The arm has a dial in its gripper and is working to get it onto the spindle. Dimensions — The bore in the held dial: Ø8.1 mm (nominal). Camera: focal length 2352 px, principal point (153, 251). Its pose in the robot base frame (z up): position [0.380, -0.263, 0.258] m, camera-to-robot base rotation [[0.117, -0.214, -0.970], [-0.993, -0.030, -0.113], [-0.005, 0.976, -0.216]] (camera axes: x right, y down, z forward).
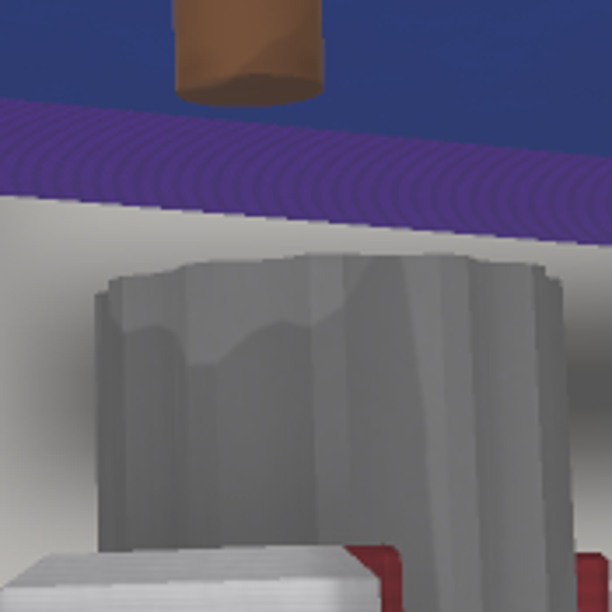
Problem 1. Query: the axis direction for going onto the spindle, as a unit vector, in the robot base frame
[0.06, 0.03, -1.00]
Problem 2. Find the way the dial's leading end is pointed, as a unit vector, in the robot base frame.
[0.06, 0.03, -1.00]
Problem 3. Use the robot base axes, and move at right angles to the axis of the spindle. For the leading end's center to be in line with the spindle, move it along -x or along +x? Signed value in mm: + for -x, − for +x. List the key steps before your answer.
Move right ≈ -3.6 mm, along [0.18, -0.98, -0.02]
Move farther from the camera ≈ 1.5 mm, along [-0.98, -0.18, -0.06]
x: -3.6 × 0.18 + 1.5 × -0.98 = -2.1 mm
Answer: 2.1
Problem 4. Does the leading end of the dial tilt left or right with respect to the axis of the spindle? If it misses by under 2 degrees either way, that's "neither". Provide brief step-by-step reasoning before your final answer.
Leading end at (326, 288)
10 mm back along its center line: (332, 484)
If it were straight, that would be at (332, 484)
The difference has a component of 0.0 px right
At about 19.81 px/mm, that's 0.0 / 19.81 = 0.0 mm
Its tail end leans asin(0.0 / 10) = 0° that way
Answer: neither
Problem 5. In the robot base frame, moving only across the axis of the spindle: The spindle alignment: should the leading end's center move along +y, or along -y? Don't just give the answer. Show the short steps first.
Move right ≈ -3.6 mm, along [0.18, -0.98, -0.02]
Move farther from the camera ≈ 1.5 mm, along [-0.98, -0.18, -0.06]
y: -3.6 × -0.98 + 1.5 × -0.18 = 3.3 mm
Answer: +y
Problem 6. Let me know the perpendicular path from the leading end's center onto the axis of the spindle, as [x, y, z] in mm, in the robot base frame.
[-2.1, 3.3, 0.0]
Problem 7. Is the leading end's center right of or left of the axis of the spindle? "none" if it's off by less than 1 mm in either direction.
Right
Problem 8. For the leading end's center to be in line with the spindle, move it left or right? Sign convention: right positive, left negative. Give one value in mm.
-3.6
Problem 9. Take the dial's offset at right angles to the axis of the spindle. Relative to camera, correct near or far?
Far
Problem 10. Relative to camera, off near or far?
Near
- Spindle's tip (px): (249, 91)
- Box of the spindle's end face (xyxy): [175, 74, 324, 107]
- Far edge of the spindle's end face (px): (251, 107)
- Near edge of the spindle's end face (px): (248, 74)
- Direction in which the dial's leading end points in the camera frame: [-0.02, -0.99, 0.16]
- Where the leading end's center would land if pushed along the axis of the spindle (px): (319, 82)
